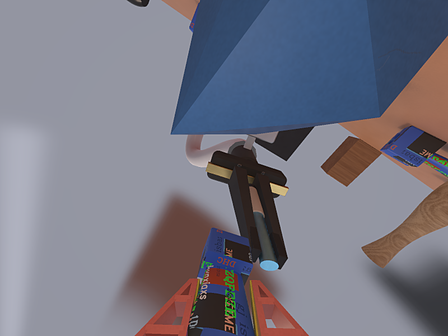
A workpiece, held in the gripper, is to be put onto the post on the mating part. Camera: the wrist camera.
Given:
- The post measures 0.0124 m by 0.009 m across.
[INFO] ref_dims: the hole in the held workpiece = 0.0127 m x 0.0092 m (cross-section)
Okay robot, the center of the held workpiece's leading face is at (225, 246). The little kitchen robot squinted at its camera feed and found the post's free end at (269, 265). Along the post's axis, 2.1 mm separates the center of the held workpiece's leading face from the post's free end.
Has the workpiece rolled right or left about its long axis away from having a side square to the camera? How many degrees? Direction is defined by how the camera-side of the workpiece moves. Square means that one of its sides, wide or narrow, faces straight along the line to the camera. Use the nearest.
right, 17°
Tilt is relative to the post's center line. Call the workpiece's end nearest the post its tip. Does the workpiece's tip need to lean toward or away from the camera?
It needs to lean toward the camera.
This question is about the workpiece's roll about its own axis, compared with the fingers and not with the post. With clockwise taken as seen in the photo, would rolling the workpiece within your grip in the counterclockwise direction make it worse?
No
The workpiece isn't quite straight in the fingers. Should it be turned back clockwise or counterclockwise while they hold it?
It should be turned back counterclockwise, 18 degrees.
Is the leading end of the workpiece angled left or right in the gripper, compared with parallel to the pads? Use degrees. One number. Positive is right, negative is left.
1
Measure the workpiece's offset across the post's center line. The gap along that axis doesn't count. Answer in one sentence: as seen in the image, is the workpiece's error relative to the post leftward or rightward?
Its error is leftward.
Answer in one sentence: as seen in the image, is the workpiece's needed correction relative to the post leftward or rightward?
Its needed correction is rightward.
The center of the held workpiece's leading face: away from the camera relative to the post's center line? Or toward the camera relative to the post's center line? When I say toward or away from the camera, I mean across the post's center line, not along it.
toward
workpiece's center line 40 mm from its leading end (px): (222, 316)
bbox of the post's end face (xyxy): [260, 260, 278, 270]
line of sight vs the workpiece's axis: 37°
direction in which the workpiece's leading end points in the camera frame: [0.03, -0.23, 0.97]
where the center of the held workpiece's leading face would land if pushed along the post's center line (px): (225, 243)
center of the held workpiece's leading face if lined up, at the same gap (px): (270, 268)
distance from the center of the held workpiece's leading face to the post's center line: 34 mm
